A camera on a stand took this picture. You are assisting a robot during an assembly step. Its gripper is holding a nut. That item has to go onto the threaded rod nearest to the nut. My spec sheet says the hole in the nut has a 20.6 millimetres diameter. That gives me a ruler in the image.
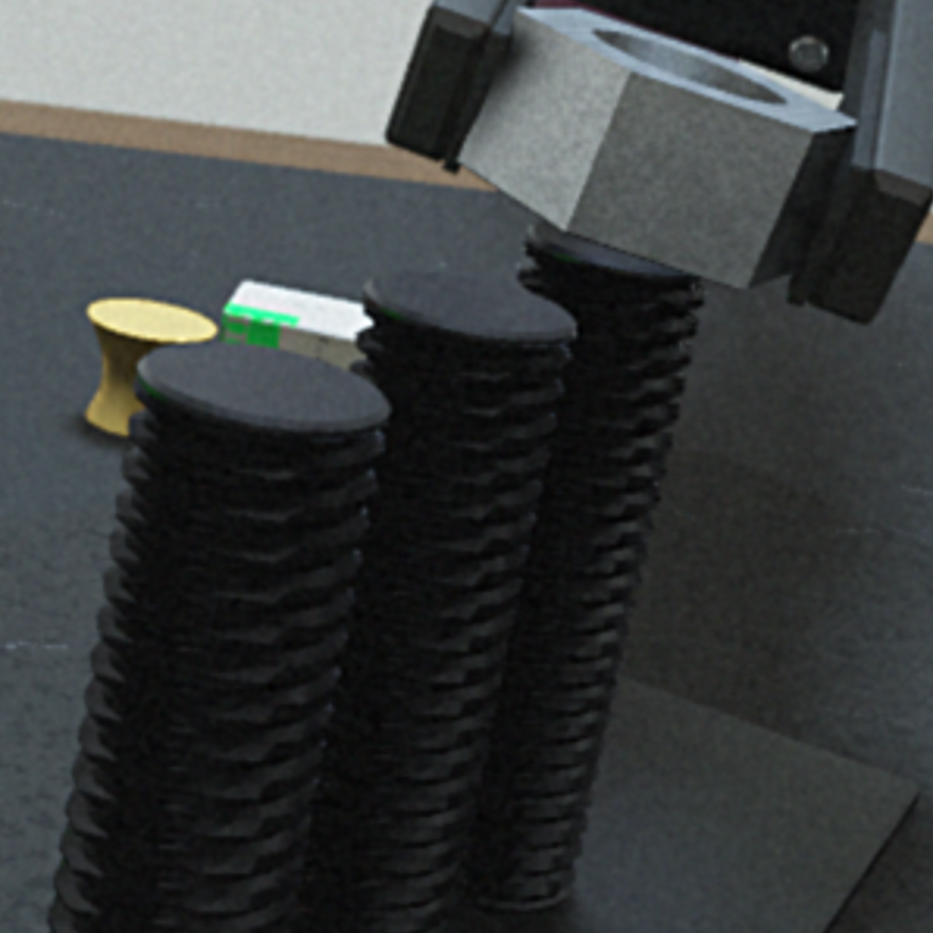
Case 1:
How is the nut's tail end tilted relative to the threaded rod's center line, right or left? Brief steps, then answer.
Lower end at x=625, y=219
10 mm back along its center line: x=662, y=129
If it were straight, that would be at x=645, y=125
The difference has a component of 17.4 px right
At about 10.05 px/mm, that's 17.4 / 10.05 = 1.7 mm
Its tail end leans asin(1.7 / 10) = 10° that way, so its lower end points left
Answer: right
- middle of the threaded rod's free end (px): x=619, y=243
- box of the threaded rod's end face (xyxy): [533, 220, 706, 269]
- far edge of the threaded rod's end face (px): x=623, y=227
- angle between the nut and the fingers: 73 deg
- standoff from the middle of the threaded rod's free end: 3.2 mm
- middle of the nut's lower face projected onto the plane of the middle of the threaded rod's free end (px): x=619, y=248
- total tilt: 10 deg
